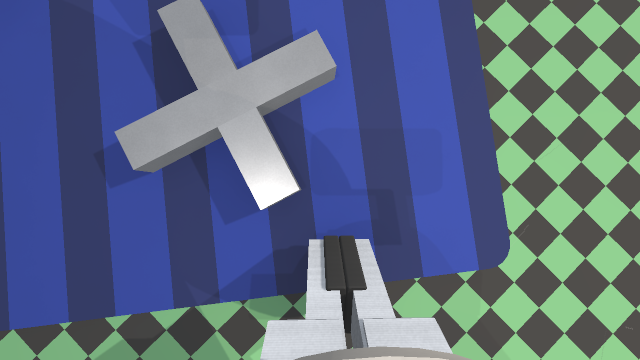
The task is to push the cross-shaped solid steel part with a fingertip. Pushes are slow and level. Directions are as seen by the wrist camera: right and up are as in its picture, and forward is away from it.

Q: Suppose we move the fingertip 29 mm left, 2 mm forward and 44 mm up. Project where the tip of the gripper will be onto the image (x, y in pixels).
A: (278, 165)

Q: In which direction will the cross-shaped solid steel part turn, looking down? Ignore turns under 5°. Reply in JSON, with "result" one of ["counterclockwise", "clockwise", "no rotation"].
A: {"result": "no rotation"}
